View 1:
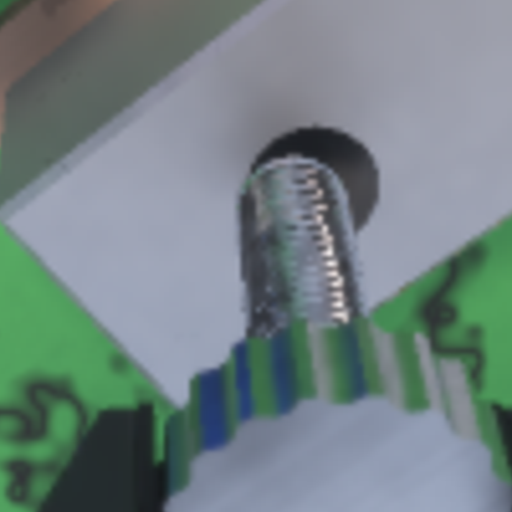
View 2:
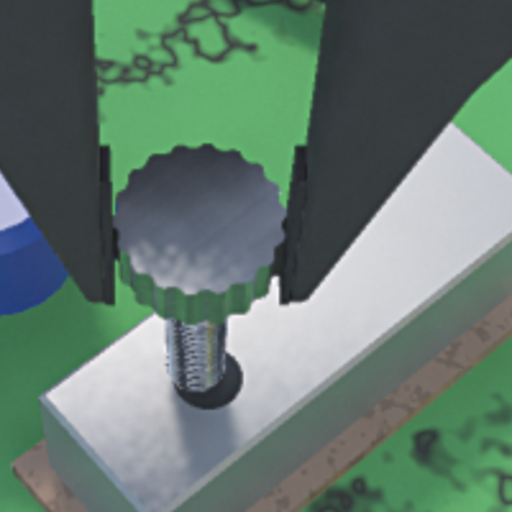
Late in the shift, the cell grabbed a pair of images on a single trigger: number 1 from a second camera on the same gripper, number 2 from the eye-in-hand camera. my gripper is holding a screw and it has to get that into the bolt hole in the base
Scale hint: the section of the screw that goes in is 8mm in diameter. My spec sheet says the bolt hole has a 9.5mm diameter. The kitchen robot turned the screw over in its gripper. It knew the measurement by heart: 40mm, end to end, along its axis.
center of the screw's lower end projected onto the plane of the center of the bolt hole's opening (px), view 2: (195, 376)
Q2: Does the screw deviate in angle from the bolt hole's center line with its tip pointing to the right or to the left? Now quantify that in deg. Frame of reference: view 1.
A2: right, 1°
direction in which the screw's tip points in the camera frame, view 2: [0.02, 0.46, 0.89]
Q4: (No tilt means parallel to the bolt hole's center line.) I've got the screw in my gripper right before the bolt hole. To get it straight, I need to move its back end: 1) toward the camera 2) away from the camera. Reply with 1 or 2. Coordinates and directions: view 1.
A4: 1
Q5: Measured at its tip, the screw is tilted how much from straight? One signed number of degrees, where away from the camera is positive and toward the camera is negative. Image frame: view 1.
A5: -2°
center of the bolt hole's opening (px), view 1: (312, 189)
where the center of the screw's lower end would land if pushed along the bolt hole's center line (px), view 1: (288, 186)
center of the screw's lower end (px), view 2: (195, 365)
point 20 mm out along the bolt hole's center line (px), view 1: (339, 323)
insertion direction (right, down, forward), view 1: [0.01, -0.56, 0.83]
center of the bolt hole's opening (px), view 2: (208, 377)
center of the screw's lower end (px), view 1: (291, 206)
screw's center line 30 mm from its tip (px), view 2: (198, 258)
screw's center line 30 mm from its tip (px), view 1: (325, 447)
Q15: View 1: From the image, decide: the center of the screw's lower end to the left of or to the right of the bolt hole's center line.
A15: left
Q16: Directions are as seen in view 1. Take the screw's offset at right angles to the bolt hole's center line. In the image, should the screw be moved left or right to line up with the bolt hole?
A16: Right
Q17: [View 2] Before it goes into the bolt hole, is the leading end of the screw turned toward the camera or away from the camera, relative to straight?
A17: away
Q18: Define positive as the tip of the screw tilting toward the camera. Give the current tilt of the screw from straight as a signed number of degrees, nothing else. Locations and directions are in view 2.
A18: -2
